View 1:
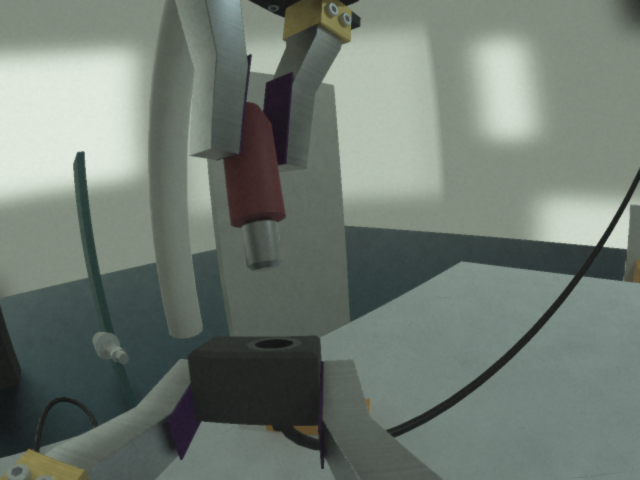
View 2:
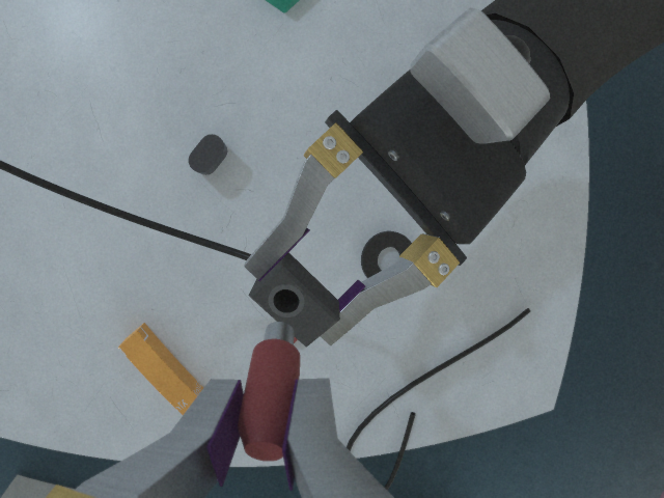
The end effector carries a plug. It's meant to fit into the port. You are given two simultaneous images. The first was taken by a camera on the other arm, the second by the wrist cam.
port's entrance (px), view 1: (274, 343)
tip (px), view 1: (266, 269)
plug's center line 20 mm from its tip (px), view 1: (255, 200)
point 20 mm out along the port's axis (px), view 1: (269, 272)
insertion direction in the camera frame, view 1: [0.05, 1.00, -0.05]
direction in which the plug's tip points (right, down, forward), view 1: [0.18, 0.97, -0.17]
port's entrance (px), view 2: (286, 301)
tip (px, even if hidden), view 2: (280, 330)
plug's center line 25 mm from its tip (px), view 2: (273, 381)
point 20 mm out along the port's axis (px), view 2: (280, 324)
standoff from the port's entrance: 20.8 mm
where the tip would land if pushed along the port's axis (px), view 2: (286, 305)
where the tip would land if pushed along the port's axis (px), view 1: (270, 342)
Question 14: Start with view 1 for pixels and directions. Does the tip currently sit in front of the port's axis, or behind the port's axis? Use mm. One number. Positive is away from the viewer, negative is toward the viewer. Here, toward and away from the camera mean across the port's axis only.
1.5
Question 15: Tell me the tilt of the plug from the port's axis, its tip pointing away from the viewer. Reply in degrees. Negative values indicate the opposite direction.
-7.8
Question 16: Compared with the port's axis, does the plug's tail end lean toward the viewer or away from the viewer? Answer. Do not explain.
away
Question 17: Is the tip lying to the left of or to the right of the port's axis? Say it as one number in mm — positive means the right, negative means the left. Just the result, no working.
-1.0
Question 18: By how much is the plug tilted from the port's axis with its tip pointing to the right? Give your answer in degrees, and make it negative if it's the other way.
6.8
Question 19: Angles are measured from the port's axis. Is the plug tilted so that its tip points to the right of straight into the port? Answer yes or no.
yes
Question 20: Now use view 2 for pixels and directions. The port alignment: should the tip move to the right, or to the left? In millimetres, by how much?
0.5 mm left
